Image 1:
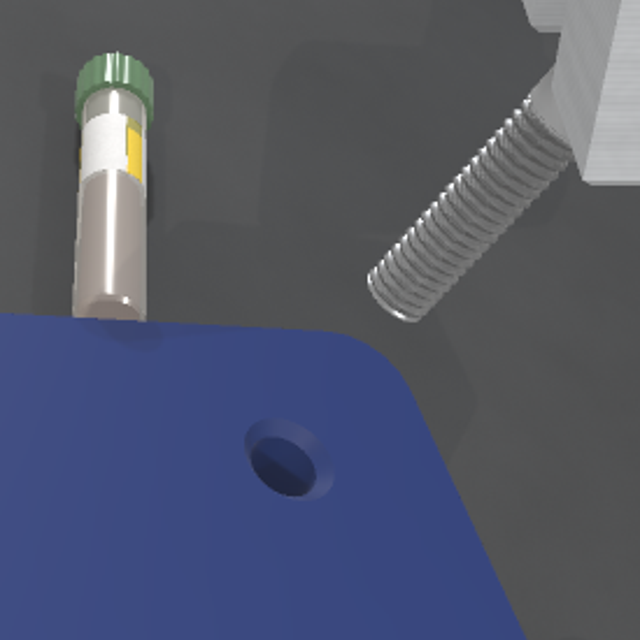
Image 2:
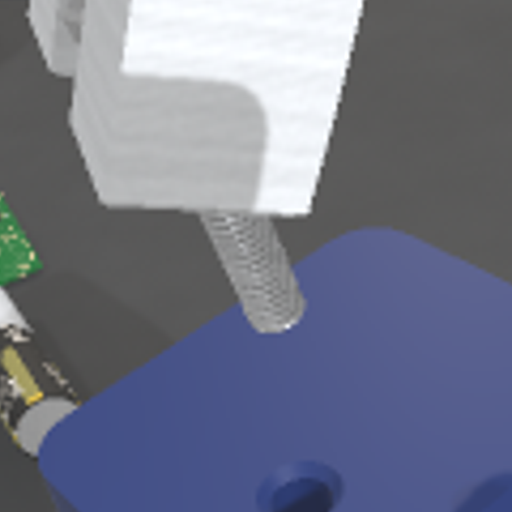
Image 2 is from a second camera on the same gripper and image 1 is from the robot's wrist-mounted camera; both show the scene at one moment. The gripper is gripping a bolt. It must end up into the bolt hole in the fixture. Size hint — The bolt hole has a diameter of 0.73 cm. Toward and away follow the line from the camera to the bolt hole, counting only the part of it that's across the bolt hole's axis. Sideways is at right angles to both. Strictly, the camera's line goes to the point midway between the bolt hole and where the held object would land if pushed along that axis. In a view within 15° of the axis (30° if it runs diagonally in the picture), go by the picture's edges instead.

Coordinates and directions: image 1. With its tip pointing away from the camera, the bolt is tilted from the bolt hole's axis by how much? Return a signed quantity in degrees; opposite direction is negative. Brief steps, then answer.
Tip at [393, 297]
10 mm back along its center line: [472, 212]
If it were straight, that would be at [459, 212]
The difference has a component of 9.7 px away from the camera
At about 6.53 px/mm, that's 9.7 / 6.53 = 1.5 mm
Its back end leans asin(1.5 / 10) = 9° that way, so its tip points towards the camera
Final answer: -9
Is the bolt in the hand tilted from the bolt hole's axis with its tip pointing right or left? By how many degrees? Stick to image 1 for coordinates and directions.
5° left
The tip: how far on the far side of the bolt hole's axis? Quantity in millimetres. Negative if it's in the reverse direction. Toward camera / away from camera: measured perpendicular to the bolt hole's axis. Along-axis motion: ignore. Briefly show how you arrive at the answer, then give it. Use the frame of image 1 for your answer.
Image 1: tip at [393, 297], bolt hole at [289, 458]
Image 2: tip at [277, 312], bolt hole at [299, 493]
Let g be the gap along the axis, d the offset away from image 1's camera, and s the offset to the right in image 1
s ≈ -1.6 mm
In image 1 it looks 16.0 mm out along the axis: 0.73 g + 0.69 d + 0.01 s = 16.0
In image 2 it looks 17.3 mm out along the axis: 0.71 g - 0.66 d + 0.23 s = 17.3
Solving: g = 23.4 mm, d = -1.6 mm
Final answer: -1.6
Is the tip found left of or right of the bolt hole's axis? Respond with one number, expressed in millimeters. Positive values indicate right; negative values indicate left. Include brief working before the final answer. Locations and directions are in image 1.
Tip at [393, 297], bolt hole at [289, 458]
Gap along the axis ≈ 23.4 mm
Pushed straight in, it lands at [270, 456]
Its miss has a component of 16.6 px left
Scale that way ≈ 10.19 px/mm
Offset = 16.6 / 10.19 = 1.6 mm
Final answer: -1.6
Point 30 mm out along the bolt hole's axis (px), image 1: [457, 247]
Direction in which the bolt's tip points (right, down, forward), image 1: [-0.54, 0.58, 0.60]
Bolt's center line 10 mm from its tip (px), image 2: [244, 236]
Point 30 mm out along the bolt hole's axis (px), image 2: [243, 266]
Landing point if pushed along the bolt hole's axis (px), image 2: [316, 483]
